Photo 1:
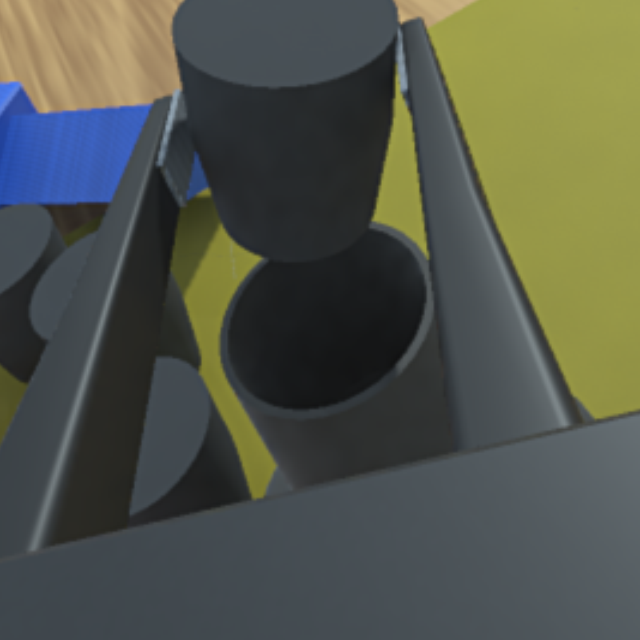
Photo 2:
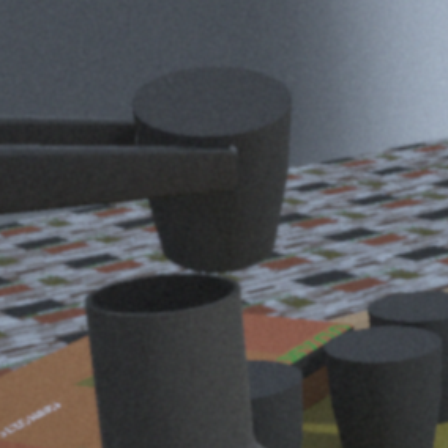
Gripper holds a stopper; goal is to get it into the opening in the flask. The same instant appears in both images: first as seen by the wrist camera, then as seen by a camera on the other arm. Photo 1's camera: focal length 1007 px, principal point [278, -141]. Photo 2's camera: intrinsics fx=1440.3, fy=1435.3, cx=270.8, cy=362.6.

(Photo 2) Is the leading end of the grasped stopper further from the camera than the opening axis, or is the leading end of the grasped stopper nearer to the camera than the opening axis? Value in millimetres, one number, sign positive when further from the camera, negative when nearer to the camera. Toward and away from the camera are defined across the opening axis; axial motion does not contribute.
1.7
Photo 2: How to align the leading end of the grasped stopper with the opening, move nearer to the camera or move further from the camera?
Nearer
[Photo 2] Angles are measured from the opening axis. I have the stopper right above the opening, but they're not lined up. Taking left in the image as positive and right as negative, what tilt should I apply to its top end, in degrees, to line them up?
2°
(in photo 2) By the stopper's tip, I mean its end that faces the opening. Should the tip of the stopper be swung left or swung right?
It should be swung right.
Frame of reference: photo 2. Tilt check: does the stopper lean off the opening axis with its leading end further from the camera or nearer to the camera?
Further
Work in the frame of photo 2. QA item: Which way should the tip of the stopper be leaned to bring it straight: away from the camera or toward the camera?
The tip should be leaned 18° toward the camera.
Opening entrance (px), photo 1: [324, 310]
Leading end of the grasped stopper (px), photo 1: [296, 201]
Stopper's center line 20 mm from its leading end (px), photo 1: [289, 93]
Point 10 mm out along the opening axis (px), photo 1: [300, 261]
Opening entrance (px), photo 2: [162, 293]
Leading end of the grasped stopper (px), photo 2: [218, 243]
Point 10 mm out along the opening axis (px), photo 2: [157, 247]
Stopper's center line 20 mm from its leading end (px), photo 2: [214, 158]
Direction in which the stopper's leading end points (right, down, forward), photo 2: [0.02, 0.81, 0.59]
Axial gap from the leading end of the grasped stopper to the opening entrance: 9.3 mm
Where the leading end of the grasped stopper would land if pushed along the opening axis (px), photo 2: [221, 285]
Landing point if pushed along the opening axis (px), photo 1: [318, 244]
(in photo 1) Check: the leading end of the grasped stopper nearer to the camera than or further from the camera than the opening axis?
Further
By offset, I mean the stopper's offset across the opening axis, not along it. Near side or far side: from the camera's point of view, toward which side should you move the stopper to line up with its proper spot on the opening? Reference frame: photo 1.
Near side
